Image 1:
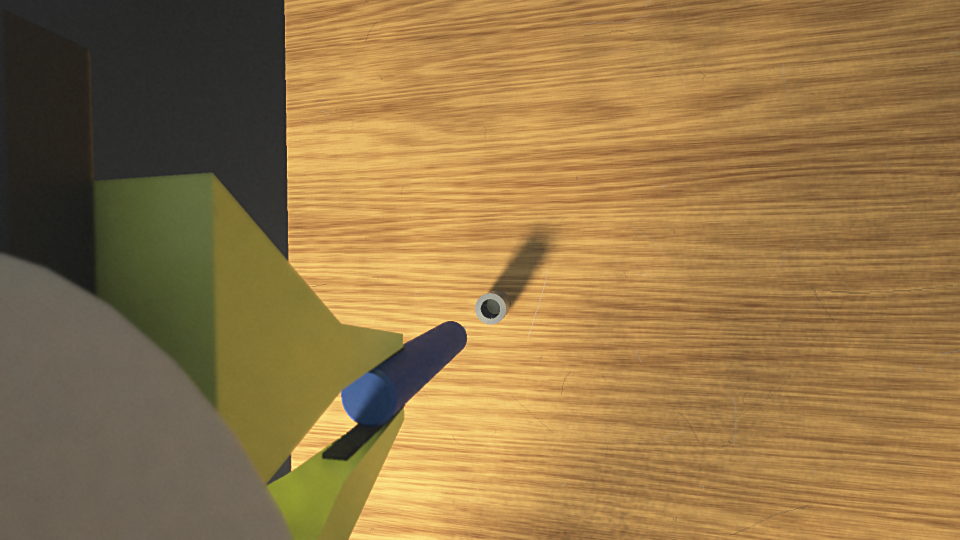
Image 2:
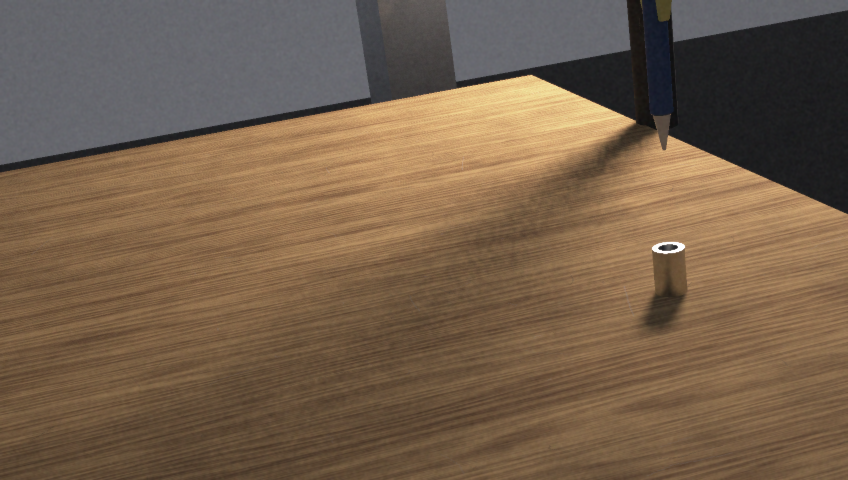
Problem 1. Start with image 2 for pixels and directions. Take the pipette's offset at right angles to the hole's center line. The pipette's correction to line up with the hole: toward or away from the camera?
Toward

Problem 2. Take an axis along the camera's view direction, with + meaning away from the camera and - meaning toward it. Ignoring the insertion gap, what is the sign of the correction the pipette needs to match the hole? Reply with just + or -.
-

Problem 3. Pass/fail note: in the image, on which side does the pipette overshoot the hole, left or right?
Right

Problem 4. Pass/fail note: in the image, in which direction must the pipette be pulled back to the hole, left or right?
Left
